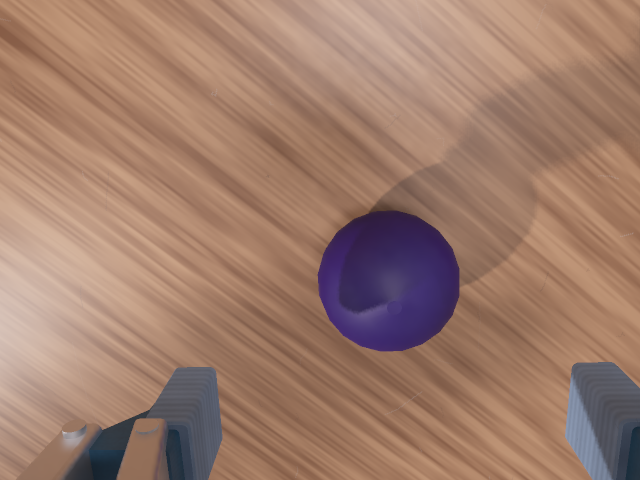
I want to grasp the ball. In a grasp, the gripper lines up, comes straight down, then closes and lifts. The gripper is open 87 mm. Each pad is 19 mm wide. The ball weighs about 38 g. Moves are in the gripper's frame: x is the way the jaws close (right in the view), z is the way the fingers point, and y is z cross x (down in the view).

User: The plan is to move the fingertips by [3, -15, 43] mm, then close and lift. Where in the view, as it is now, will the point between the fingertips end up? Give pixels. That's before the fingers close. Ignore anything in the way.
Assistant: [388, 287]

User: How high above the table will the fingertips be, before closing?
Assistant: 41 mm

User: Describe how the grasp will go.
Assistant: It slips out of the fingers as they lift.

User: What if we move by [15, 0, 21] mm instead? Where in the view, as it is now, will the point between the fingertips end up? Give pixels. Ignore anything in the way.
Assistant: [437, 362]

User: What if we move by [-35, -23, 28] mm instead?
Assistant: [264, 282]
